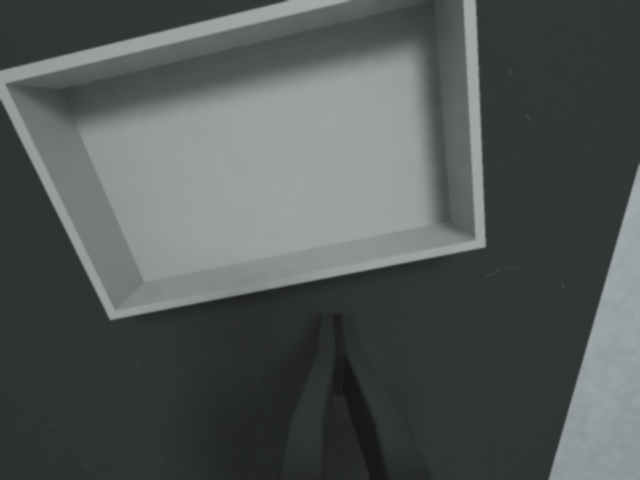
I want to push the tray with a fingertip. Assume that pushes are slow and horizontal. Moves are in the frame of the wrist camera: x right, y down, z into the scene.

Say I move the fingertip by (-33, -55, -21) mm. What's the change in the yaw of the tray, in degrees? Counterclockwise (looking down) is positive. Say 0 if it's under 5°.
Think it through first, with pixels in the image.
The push goes from (335, 332) to (264, 223).
In the image, it goes mostly up.
The center of mass is at (268, 161).
The push's line passes left of the center of mass.
Pushing up, left of the center of mass, turns it clockwise.
Answer: -13
